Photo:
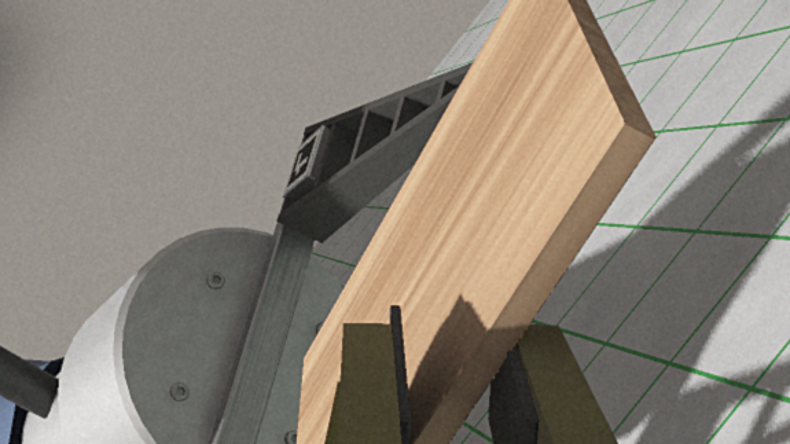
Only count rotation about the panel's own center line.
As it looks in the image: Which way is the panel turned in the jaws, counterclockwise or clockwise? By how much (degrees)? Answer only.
Clockwise, 26.4 deg
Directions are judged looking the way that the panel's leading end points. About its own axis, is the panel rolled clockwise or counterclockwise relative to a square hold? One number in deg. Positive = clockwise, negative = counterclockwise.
+26.4
